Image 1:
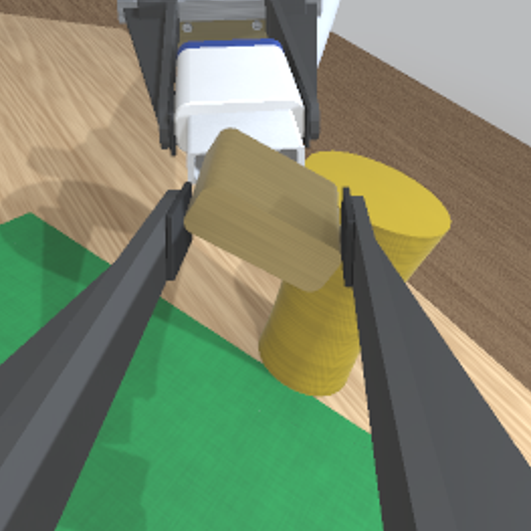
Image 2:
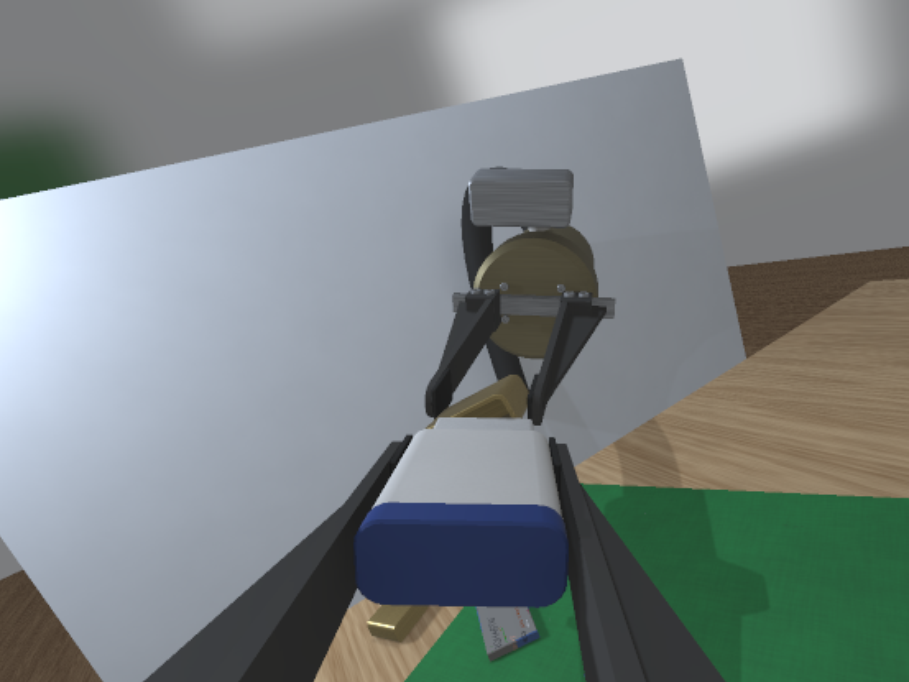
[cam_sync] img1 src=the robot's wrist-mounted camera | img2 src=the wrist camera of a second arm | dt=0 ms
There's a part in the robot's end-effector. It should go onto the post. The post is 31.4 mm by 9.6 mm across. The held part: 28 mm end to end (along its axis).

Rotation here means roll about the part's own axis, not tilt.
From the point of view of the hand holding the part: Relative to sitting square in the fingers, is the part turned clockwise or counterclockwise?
clockwise
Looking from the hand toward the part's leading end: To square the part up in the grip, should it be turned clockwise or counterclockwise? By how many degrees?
30.8 degrees counterclockwise
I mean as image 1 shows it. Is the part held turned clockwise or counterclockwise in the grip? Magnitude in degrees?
30.8 degrees clockwise
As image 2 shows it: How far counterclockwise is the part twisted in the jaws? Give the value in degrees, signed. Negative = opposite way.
30.8
